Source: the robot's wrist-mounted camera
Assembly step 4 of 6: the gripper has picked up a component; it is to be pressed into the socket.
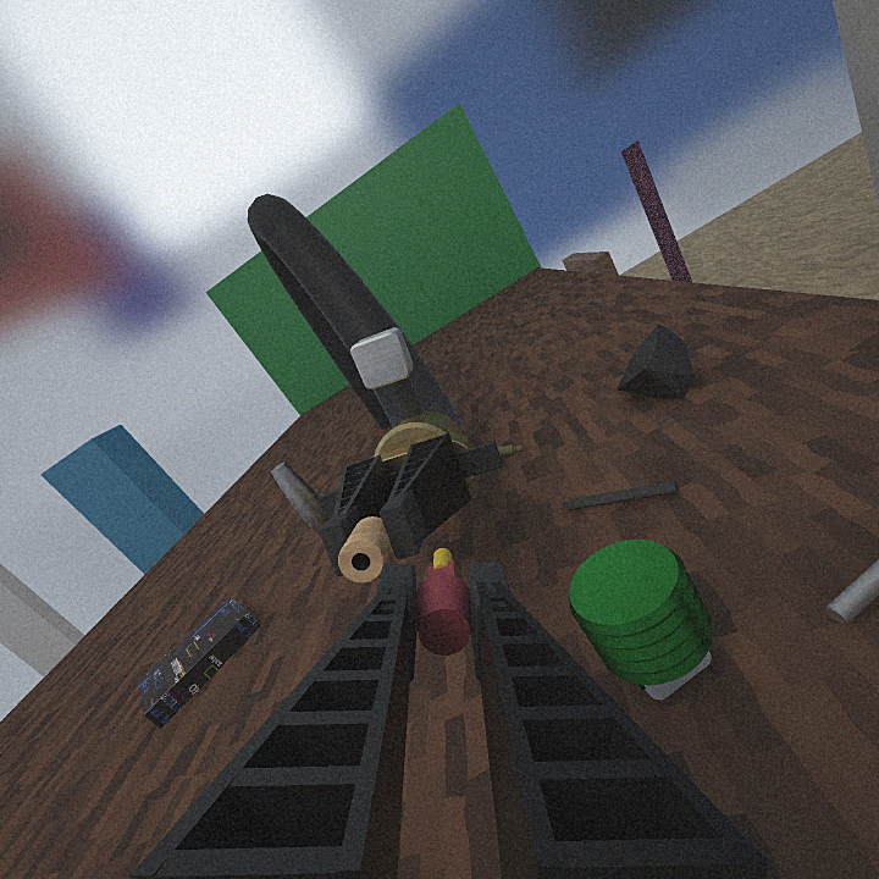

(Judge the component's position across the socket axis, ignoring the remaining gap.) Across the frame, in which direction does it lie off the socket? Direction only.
right
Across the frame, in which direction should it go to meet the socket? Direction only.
left
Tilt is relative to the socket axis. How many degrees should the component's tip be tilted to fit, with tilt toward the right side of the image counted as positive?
3°
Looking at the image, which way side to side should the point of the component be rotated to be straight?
Right
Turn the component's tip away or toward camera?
away
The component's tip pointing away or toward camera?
toward
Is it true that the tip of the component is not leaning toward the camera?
No
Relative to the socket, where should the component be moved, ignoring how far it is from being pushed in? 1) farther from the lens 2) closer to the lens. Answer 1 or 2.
1
